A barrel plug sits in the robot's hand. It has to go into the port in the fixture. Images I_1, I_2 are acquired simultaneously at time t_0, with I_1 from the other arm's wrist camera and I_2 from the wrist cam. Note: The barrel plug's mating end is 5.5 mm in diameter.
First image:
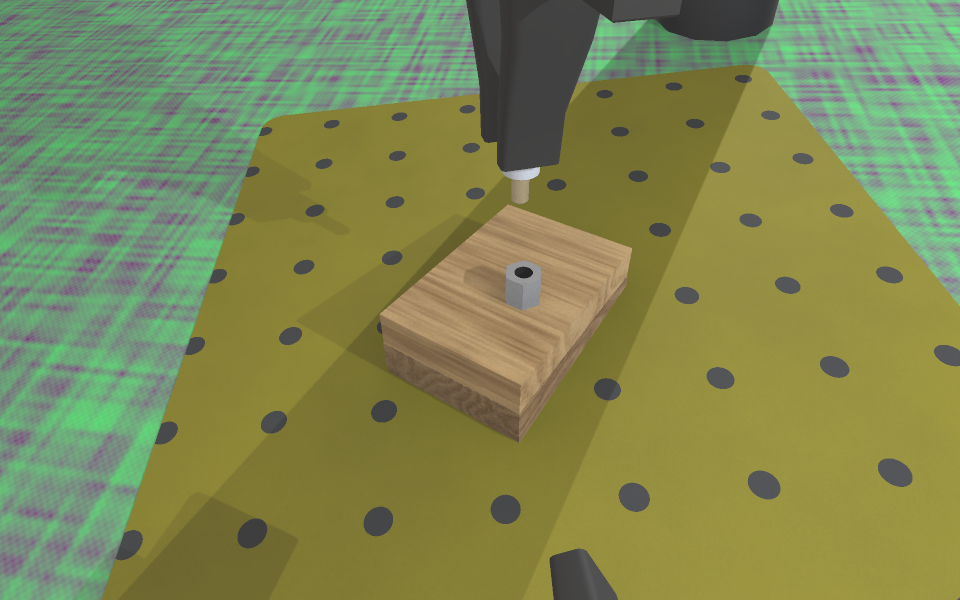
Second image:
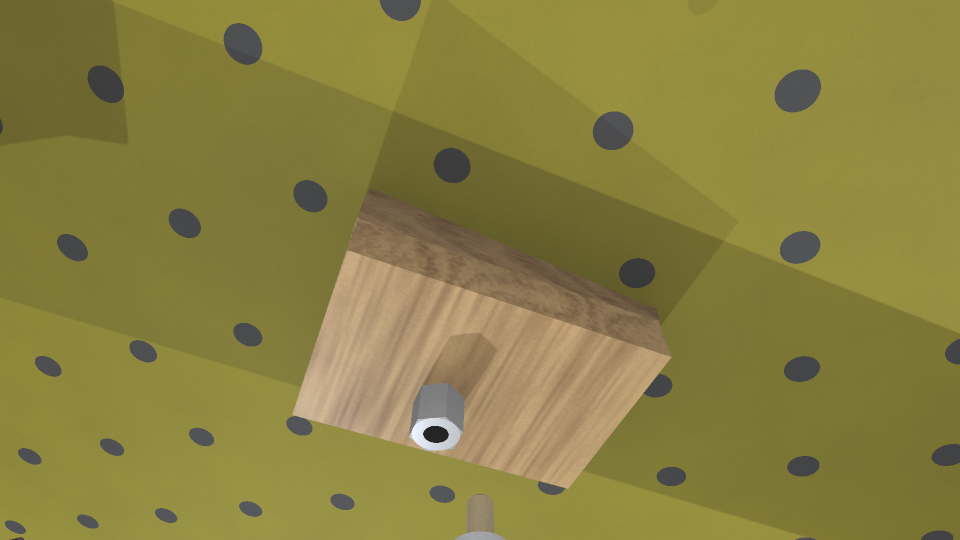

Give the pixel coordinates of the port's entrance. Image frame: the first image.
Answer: x=523, y=272

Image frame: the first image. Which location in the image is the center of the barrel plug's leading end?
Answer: x=519, y=201

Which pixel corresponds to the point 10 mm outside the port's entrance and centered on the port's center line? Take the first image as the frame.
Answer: x=524, y=248

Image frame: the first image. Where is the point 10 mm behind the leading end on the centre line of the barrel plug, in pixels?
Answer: x=520, y=173

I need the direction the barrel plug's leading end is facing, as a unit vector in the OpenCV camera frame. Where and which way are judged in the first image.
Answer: [0.02, 0.76, 0.65]

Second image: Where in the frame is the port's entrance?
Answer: x=435, y=434

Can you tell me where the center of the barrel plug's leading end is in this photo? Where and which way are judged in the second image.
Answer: x=480, y=499

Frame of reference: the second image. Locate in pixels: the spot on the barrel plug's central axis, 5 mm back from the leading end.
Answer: x=480, y=521

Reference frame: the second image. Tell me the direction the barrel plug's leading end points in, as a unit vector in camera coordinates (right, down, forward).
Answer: [0.00, -0.56, 0.83]

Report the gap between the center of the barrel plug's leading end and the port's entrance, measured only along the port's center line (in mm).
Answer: 20.4 mm

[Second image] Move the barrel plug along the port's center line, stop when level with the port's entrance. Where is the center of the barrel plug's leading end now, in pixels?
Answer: x=481, y=423

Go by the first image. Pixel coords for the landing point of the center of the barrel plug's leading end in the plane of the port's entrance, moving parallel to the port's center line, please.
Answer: x=517, y=251

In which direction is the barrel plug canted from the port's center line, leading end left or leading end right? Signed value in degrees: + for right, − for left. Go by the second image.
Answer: 0

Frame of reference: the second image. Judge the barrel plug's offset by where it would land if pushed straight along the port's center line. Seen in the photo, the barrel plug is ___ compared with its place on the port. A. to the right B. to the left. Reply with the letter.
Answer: A

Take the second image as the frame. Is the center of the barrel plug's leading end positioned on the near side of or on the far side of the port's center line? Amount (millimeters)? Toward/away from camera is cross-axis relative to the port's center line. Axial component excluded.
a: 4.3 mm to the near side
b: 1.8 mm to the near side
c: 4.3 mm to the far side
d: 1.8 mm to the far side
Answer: a

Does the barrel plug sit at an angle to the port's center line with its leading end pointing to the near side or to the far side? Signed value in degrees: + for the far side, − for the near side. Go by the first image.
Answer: 0
